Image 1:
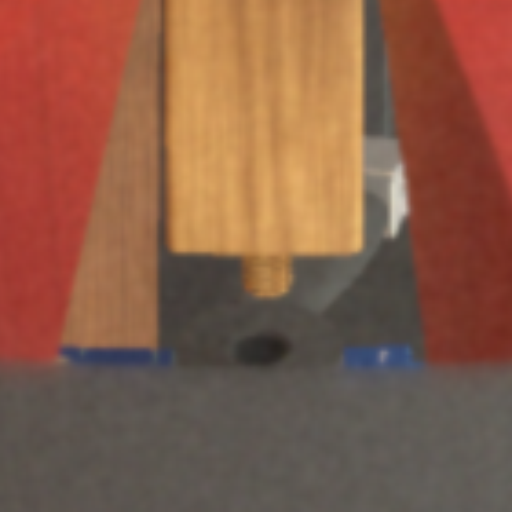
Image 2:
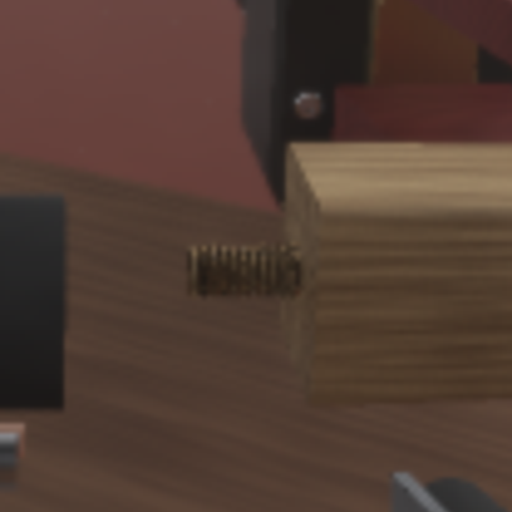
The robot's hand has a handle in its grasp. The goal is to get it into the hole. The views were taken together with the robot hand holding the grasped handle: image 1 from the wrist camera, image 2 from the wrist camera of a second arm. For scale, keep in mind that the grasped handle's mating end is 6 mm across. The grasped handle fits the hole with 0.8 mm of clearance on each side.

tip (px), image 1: (266, 284)
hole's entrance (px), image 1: (258, 347)
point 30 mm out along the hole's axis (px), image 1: (251, 154)
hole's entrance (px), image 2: (64, 303)
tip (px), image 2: (188, 272)
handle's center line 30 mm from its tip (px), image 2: (466, 268)
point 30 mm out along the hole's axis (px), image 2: (349, 304)
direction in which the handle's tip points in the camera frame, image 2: [-1.00, 0.02, 0.01]
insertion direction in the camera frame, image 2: [-1.00, 0.00, 0.01]
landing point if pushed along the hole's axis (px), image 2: (64, 271)
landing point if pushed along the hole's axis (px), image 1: (269, 367)
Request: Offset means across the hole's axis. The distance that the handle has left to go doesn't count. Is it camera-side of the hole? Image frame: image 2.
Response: No.
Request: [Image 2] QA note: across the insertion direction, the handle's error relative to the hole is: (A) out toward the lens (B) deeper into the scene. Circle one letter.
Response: B
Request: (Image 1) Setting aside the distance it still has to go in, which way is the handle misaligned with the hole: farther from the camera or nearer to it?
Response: Nearer
